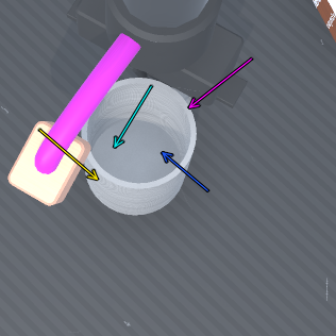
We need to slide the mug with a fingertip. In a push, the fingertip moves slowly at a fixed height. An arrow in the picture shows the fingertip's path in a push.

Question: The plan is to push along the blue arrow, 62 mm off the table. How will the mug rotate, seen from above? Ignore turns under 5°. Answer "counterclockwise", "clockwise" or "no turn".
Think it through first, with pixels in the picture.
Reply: The push goes from [207, 190] to [162, 153].
In the picture, it goes mostly left.
The center of mass is at [142, 145]. Projected to the push's height, it's at [143, 136].
The push's line passes through the center of mass.
Pushing left, through the center of mass, slides it with almost no turn.
Answer: no turn
